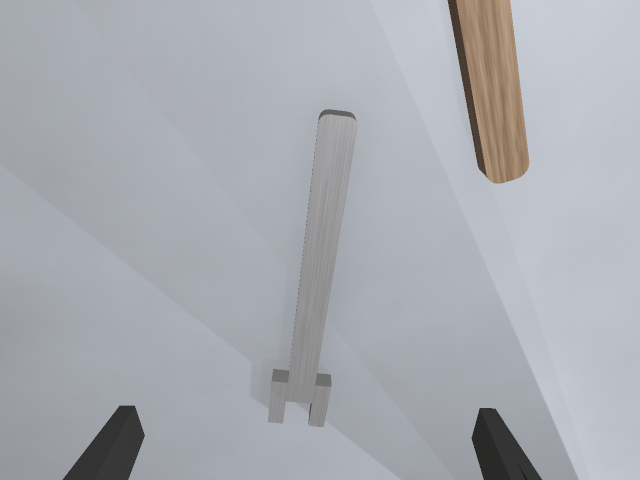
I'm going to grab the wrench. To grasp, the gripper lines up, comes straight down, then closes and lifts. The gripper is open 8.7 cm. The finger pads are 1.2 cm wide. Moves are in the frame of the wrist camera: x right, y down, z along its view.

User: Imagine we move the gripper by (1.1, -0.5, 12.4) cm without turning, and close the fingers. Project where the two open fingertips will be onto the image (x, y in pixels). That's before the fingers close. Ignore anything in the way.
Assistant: (256, 315) and (411, 316)

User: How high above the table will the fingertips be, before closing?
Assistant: 0.2 cm

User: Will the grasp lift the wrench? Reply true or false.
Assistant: true
